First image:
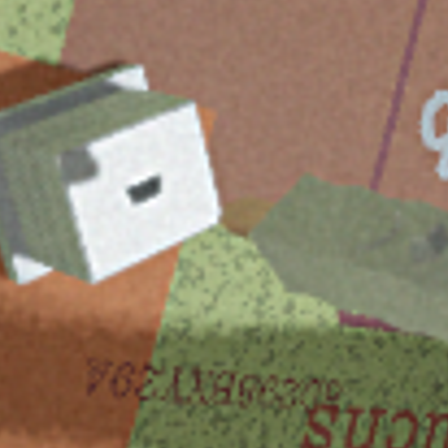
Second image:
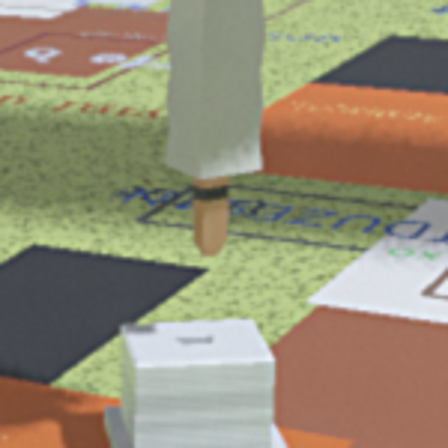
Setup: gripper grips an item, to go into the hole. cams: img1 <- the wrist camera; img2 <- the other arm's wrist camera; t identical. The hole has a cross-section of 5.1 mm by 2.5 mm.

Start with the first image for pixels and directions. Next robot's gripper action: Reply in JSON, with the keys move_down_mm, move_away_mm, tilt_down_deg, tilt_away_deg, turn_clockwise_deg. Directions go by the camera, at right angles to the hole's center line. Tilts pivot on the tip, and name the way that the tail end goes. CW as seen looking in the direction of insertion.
{"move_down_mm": 0.1, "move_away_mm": -1.9, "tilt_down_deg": 0, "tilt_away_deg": 0, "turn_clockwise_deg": 21}
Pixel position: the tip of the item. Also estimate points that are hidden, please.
[225, 212]
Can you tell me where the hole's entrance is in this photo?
[145, 190]
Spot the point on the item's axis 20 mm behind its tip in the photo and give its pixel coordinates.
[352, 248]
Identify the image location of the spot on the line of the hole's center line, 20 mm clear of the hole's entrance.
[259, 223]
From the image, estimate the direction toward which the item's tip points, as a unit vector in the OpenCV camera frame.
[-0.76, -0.16, 0.63]
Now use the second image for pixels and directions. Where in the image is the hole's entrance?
[195, 340]
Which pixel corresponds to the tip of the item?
[210, 255]
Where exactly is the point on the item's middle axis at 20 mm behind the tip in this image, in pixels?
[214, 101]
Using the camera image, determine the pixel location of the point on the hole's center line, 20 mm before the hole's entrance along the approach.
[198, 193]
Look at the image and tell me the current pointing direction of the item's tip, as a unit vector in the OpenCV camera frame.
[0.04, 0.92, 0.38]
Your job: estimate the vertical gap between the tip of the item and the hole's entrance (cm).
1.2
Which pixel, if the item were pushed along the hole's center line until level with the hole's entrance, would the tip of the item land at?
[208, 342]
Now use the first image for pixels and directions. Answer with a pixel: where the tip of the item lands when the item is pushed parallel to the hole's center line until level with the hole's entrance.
[159, 193]
